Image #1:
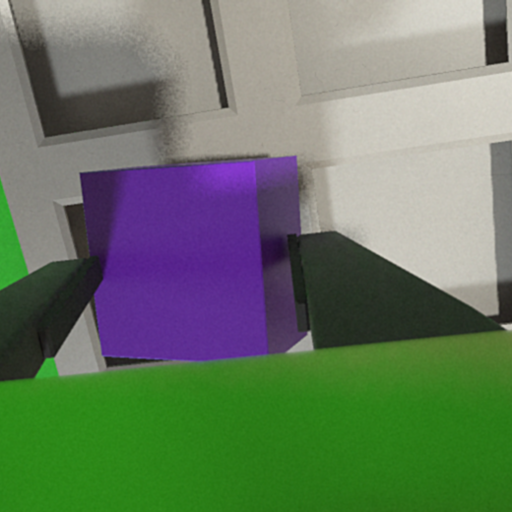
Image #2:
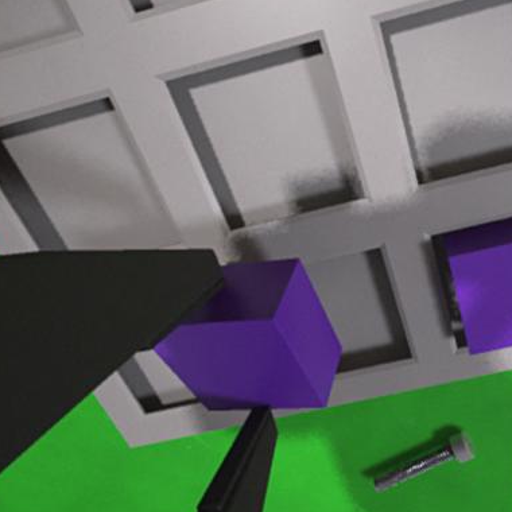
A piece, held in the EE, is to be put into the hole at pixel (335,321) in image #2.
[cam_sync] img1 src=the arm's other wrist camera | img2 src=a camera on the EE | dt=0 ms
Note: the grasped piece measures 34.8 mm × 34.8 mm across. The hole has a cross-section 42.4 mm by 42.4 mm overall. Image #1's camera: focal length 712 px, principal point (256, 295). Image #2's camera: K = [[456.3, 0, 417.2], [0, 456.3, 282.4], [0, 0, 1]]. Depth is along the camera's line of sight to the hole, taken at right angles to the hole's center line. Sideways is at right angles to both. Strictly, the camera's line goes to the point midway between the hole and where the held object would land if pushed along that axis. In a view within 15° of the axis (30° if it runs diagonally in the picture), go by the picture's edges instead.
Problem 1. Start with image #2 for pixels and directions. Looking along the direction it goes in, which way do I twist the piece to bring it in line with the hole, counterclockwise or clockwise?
Twist it 3° counterclockwise.

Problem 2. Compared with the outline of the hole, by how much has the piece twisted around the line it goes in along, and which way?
Clockwise, 3°.

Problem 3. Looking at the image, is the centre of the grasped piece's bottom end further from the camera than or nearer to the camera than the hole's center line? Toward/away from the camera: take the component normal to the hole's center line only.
Nearer

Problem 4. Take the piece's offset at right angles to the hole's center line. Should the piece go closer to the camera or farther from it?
Farther

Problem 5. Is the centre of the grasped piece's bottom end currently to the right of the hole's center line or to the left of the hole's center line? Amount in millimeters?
20.4 mm left

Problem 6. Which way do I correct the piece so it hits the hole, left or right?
right

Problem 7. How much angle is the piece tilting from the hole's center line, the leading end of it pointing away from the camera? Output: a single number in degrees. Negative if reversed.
-19

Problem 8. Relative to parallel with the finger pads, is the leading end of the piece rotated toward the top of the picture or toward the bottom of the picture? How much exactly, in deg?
22° up
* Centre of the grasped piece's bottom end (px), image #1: (221, 248)
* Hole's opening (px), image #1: (169, 280)
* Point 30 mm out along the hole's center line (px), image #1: (136, 334)
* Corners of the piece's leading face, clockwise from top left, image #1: (139, 166), (297, 155), (308, 334), (156, 328)
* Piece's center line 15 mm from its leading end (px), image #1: (185, 261)
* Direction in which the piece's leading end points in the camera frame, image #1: [0.39, -0.22, 0.89]
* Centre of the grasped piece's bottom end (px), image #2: (264, 310)
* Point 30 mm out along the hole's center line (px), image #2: (319, 377)
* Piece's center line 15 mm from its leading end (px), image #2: (244, 353)
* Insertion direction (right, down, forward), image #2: [-0.02, -0.43, 0.90]
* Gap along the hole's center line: 19.0 mm
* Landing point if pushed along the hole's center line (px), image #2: (281, 281)
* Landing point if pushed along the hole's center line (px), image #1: (233, 222)
